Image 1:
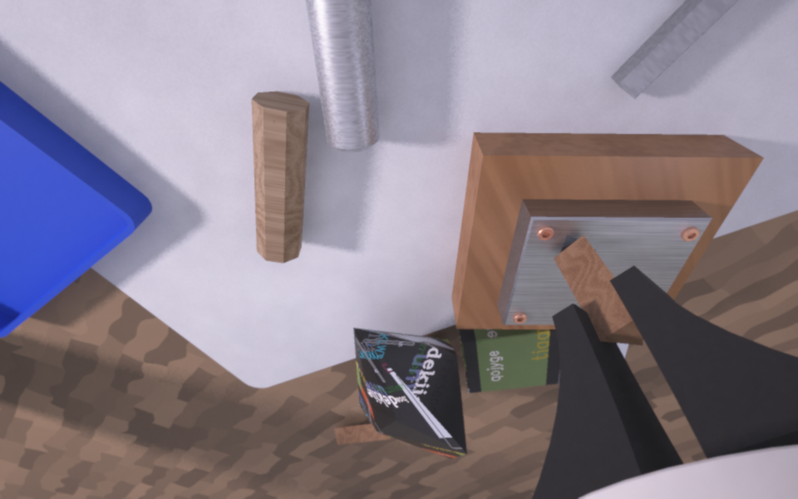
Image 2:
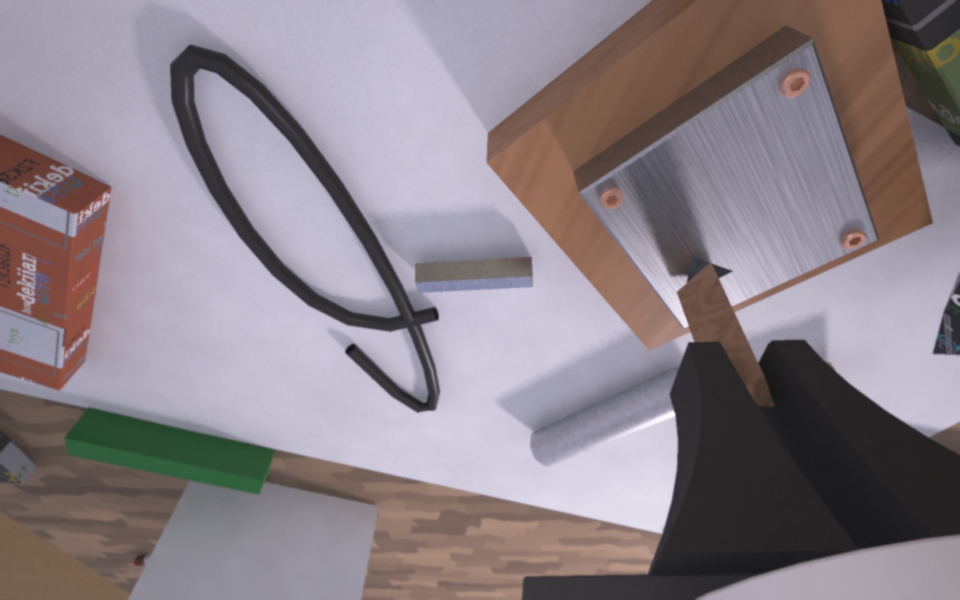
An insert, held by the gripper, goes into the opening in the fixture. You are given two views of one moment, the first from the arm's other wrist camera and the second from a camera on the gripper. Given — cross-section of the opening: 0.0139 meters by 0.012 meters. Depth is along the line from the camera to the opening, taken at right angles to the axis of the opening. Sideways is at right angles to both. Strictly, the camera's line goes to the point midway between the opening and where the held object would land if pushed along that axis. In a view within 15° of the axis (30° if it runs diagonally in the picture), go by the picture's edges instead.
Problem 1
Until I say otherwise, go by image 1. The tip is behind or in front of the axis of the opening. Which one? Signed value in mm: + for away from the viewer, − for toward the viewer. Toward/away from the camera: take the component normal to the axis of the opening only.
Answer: -1.1

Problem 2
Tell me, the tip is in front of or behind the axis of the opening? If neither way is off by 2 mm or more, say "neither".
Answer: neither

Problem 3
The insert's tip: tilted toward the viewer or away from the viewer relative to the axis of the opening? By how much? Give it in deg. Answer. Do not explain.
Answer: 2° away

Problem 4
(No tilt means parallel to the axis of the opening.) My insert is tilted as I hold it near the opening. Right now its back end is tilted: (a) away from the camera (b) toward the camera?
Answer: b

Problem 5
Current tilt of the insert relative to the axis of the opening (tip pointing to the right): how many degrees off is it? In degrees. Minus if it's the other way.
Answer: -2

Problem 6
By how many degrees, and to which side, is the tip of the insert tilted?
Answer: 2° to the left

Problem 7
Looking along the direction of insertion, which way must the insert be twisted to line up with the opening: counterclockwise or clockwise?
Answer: counterclockwise

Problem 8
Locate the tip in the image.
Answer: x=574, y=252

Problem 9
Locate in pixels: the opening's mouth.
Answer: x=573, y=250

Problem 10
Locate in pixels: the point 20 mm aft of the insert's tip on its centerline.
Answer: x=600, y=291

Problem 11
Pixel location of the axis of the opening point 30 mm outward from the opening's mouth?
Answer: x=611, y=315

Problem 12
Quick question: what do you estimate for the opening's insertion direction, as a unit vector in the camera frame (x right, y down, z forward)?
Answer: [0.00, -0.61, 0.79]

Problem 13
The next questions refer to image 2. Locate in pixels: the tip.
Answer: x=703, y=282

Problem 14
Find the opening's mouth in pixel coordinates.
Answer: x=702, y=274

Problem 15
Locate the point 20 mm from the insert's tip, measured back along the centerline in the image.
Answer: x=726, y=337

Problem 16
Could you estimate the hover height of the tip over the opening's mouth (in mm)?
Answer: 2.3

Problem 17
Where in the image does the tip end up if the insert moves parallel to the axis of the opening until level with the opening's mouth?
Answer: x=700, y=277

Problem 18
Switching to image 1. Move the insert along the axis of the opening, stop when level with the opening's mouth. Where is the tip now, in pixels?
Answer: x=572, y=248

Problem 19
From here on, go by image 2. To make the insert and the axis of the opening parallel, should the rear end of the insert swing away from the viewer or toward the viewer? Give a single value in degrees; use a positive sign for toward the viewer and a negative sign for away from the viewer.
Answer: 0
